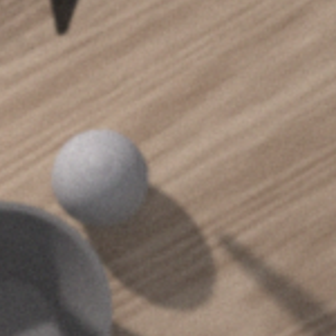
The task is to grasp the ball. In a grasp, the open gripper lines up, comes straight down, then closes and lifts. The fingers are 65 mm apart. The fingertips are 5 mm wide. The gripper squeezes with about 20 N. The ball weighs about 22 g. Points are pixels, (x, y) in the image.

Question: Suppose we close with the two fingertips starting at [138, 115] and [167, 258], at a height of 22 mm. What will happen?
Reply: A finger catches its edge, and pushes it aside.
